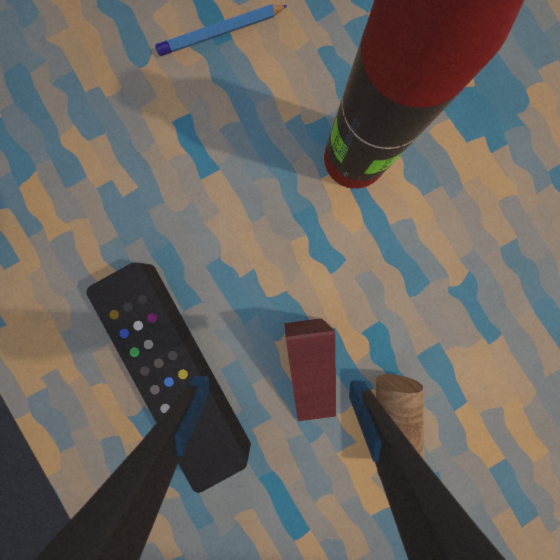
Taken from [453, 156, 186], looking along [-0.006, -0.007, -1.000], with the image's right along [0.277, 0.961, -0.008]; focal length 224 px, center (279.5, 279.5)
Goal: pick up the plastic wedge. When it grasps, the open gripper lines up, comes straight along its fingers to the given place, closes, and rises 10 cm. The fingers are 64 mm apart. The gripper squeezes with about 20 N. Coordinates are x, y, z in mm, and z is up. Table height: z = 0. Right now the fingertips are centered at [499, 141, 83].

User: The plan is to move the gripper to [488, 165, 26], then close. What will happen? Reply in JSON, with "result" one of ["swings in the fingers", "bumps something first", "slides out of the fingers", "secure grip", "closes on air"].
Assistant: {"result": "secure grip"}

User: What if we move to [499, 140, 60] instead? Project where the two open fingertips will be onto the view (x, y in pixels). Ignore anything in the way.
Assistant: [220, 366] and [334, 369]

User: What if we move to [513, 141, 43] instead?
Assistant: [235, 375] and [336, 378]

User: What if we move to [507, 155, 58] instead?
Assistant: [250, 370] and [363, 373]
